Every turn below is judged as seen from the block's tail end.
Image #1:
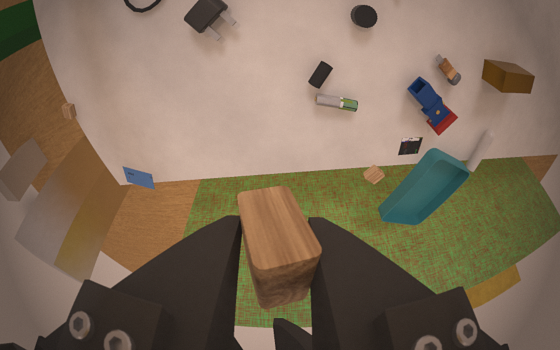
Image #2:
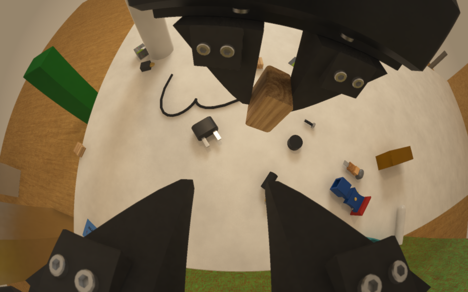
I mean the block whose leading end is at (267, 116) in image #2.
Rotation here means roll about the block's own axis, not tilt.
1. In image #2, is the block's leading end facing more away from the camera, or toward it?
Toward
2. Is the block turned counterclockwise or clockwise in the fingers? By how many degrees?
Counterclockwise, 16.6°
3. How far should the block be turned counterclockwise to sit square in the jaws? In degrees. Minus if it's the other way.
-16.6
